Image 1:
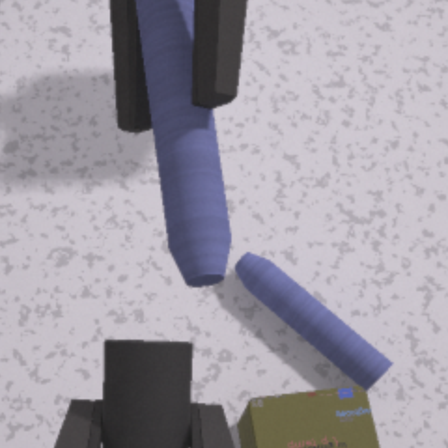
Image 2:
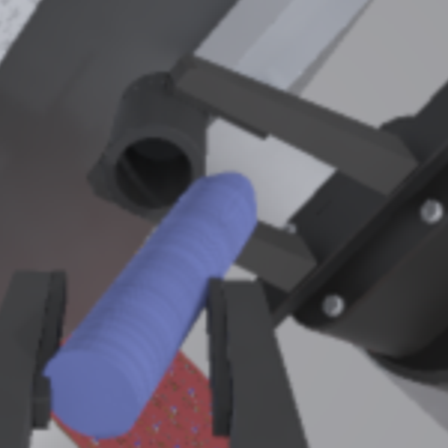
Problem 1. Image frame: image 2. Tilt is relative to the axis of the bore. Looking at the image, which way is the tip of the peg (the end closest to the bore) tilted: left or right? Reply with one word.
right

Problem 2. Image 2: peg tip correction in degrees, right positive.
-16

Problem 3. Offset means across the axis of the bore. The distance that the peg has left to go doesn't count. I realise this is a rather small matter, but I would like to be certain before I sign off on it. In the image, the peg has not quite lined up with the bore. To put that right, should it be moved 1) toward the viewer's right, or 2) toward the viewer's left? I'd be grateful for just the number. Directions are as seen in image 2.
2

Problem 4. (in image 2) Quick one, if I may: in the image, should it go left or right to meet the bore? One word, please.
left

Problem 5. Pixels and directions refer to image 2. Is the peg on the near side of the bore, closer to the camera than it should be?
Yes

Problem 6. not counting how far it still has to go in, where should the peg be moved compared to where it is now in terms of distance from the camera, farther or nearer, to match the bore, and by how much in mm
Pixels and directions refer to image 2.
farther, 3.4 mm
